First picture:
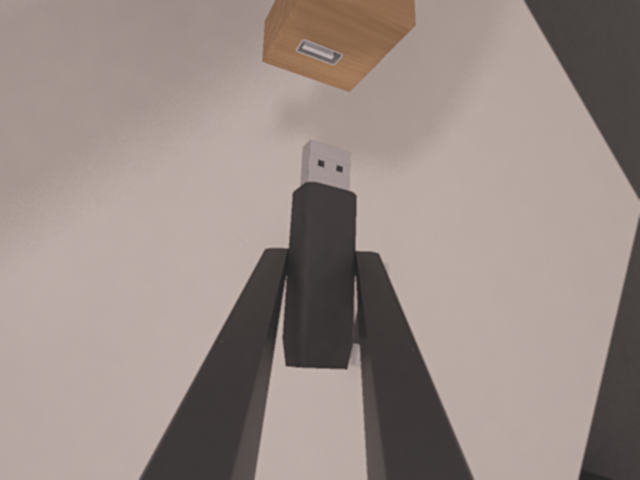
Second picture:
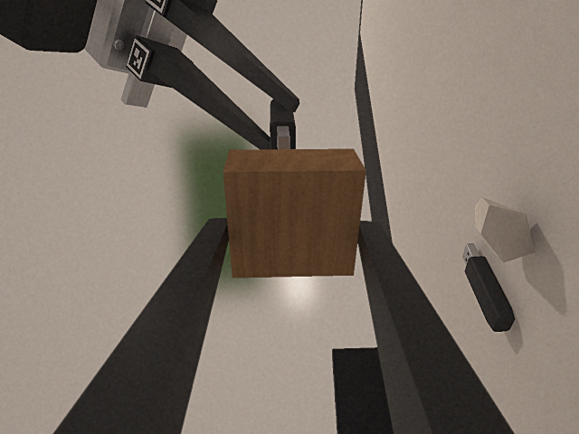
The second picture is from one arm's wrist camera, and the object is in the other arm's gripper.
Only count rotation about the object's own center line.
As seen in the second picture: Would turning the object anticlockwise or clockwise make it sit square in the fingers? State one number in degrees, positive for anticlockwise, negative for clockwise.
-29
